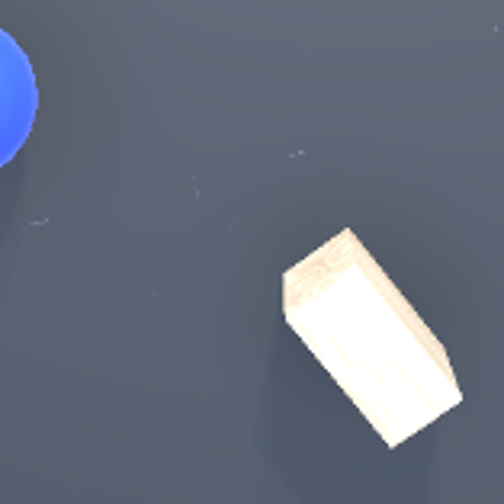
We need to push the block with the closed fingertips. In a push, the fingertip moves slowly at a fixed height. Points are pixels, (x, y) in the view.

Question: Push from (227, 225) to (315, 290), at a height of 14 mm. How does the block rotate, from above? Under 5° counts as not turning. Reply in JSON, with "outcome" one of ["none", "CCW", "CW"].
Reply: {"outcome": "none"}

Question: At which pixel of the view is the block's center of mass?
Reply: (369, 334)

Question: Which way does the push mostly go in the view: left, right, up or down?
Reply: right
